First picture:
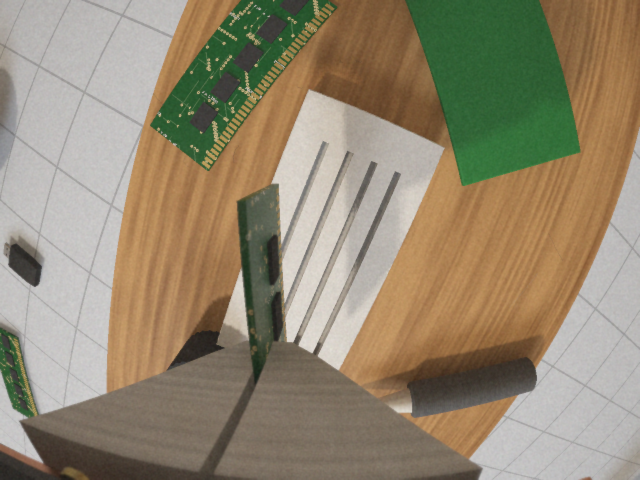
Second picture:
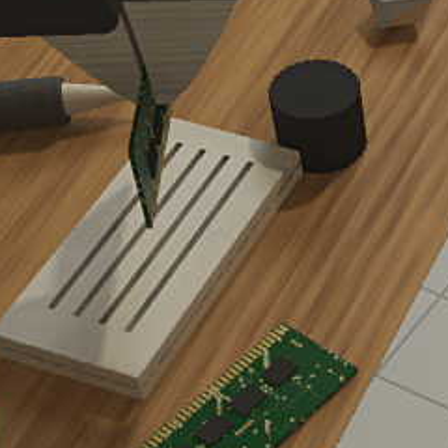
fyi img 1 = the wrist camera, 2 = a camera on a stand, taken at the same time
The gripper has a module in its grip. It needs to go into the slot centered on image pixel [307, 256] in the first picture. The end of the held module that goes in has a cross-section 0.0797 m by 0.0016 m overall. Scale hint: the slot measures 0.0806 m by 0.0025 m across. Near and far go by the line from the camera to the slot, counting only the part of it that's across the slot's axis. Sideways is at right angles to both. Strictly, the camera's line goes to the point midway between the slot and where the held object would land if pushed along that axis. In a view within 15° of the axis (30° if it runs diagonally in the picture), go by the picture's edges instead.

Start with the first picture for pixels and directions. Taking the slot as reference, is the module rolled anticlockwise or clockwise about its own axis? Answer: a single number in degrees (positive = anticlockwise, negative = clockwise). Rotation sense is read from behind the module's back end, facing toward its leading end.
23
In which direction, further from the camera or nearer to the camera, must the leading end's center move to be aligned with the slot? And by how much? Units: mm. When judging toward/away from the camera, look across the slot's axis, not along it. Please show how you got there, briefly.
The first picture: leading end at [283, 326], slot at [307, 256]
The second picture: leading end at [165, 135], slot at [167, 235]
Let g be the gap along the axis, d the offset away from the first picture's camera, and s the offset to the right in the first picture
s ≈ -2.0 mm
In the first picture it looks 20.8 mm out along the axis: 0.31 g + 0.95 d + 0.02 s = 20.8
In the second picture it looks 30.1 mm out along the axis: 0.72 g + 0.59 d + 0.37 s = 30.1
Solving: g = 33.9 mm, d = 10.9 mm
Answer: 10.9 mm nearer
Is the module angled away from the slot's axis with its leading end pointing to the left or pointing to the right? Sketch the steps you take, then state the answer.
Leading end at [283, 326]
10 mm back along its center line: [277, 344]
If it were straight, that would be at [278, 345]
The difference has a component of 1.1 px to the left
At about 3.9 px/mm, that's 1.1 / 3.9 = 0.3 mm
Its back end leans asin(0.3 / 10) = 2° that way, so its leading end points to the right
Answer: Right
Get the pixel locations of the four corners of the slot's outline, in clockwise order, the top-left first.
[346, 153], [352, 156], [275, 343], [269, 341]
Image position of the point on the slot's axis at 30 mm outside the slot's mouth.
[299, 289]
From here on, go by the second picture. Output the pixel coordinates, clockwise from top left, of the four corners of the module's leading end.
[176, 55], [181, 55], [153, 224], [147, 224]
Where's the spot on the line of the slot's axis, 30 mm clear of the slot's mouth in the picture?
[149, 168]
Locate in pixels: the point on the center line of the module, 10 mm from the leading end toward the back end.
[160, 112]
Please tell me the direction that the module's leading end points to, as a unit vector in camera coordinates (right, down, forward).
[-0.05, 0.65, 0.76]
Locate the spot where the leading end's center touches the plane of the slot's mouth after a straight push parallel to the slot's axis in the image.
[185, 213]
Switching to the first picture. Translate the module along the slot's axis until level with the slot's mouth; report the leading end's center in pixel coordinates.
[295, 281]
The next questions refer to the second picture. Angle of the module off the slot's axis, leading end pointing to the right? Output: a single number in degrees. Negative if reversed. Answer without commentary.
-1
